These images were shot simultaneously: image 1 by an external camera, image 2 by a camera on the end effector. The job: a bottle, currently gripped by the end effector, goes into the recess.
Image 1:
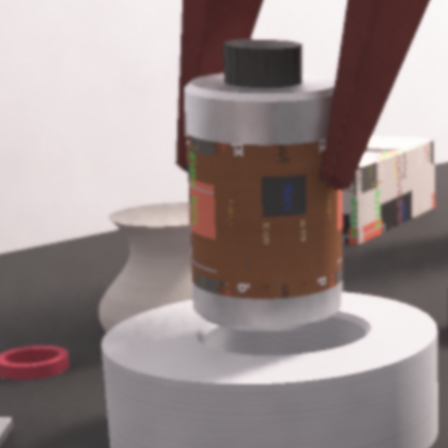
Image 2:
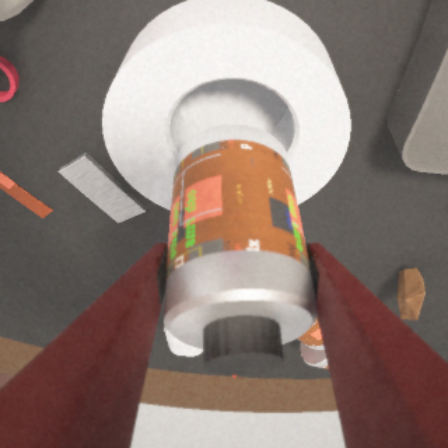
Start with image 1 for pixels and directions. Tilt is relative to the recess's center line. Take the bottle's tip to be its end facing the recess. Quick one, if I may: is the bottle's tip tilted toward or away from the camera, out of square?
Away

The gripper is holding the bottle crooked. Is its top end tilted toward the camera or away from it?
toward

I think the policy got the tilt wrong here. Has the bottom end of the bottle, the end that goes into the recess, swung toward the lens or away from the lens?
away

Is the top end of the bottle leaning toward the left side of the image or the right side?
Right side

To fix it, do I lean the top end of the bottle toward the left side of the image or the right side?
Left side

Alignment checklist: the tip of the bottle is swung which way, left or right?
left

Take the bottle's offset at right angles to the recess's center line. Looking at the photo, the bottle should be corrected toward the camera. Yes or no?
No

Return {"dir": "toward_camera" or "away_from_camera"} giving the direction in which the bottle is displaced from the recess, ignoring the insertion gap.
{"dir": "toward_camera"}

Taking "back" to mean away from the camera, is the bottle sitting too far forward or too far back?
too far forward

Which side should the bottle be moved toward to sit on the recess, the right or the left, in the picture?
right

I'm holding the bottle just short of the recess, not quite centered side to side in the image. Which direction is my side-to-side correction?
Rightward.

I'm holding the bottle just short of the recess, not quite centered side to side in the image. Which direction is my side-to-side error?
Leftward.
